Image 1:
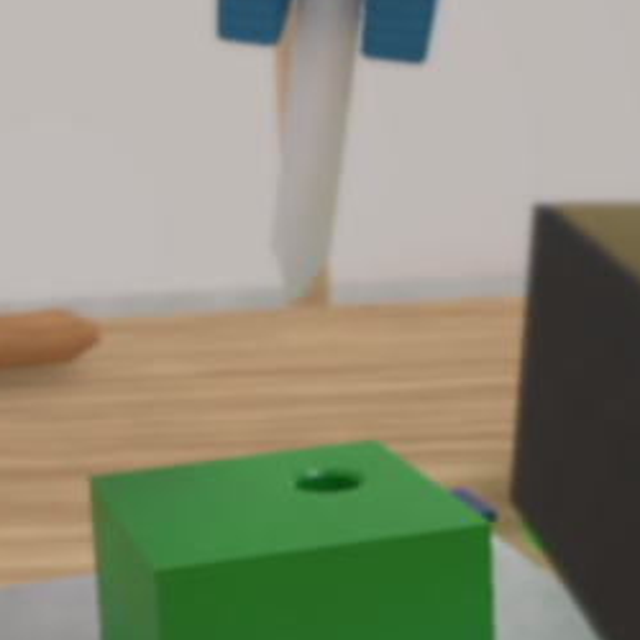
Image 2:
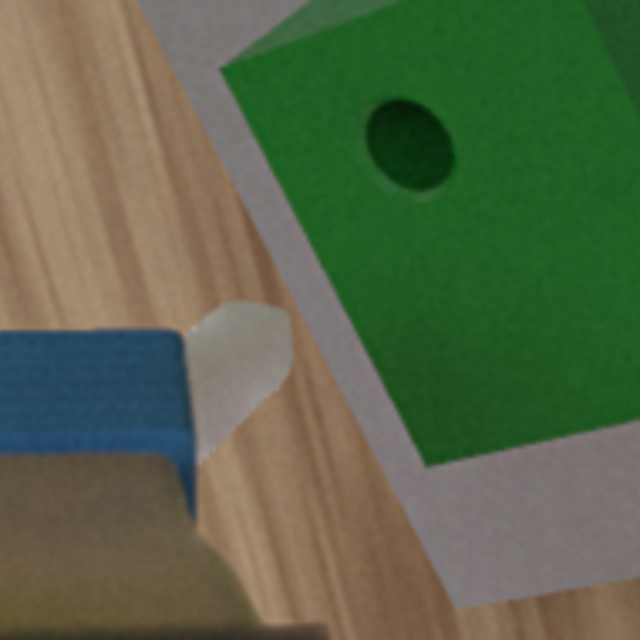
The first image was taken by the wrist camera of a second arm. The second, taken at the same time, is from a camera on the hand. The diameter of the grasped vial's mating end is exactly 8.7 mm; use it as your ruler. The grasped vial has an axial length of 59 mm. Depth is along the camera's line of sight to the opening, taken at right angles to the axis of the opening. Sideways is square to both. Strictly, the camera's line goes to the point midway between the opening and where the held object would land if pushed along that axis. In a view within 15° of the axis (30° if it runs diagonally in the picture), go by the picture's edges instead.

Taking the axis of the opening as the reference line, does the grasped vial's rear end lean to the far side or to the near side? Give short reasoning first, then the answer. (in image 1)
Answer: If it were straight, the grasped vial would be seen about 78° from end-on
It's seen about 66° from end-on
Its rear end leans 78 - 66 = 12° to the near side, so its leading end points to the far side
So: Near side

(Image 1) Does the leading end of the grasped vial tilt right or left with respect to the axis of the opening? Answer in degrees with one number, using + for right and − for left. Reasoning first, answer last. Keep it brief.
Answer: Leading end at (295,295)
30 mm back along its center line: (318,99)
If it were straight, that would be at (284,90)
The difference has a component of 33.0 px right
At about 7.19 px/mm, that's 33.0 / 7.19 = 4.6 mm
Its rear end leans asin(4.6 / 30) = 9° that way, so its leading end points left
So: -9

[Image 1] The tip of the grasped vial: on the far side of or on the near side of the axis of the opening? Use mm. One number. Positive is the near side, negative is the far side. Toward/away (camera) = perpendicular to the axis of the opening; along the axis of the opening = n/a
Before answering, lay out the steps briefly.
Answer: Image 1: leading end at (295,295), opening at (327,480)
Image 2: leading end at (278,318), opening at (405,149)
Let g be the gap along the axis, d the offset away from image 1's camera, and s the offset to the right in image 1
s ≈ -3.3 mm
In image 1 it looks 26.6 mm out along the axis: 0.95 g + 0.31 d = 26.6
In image 2 it looks 4.0 mm across the axis (down is positive): -0.6 d - 0.8 s = 4.0
Solving: g = 28.7 mm, d = -2.3 mm
So: 2.3

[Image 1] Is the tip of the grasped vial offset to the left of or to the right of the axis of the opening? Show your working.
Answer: Leading end at (295,295), opening at (327,480)
Gap along the axis ≈ 28.8 mm
Pushed straight in, it lands at (305,485)
Its miss has a component of 22.2 px left
Scale that way ≈ 6.79 px/mm
Offset = 22.2 / 6.79 = 3.3 mm
So: Left

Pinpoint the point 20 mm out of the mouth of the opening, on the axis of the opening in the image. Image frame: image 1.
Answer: (320,350)

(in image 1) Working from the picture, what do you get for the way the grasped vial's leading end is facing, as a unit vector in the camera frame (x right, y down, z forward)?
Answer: [-0.05, 0.93, 0.37]

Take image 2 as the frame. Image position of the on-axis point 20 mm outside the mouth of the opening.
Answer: (299,240)

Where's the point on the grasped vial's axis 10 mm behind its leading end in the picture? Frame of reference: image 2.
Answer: (237,356)

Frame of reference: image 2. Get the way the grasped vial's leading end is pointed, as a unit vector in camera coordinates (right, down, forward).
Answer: [0.38, -0.32, 0.87]

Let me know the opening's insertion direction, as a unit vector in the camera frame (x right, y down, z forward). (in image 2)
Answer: [0.54, -0.45, 0.71]

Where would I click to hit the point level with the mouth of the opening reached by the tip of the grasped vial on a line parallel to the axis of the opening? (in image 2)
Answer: (431,181)
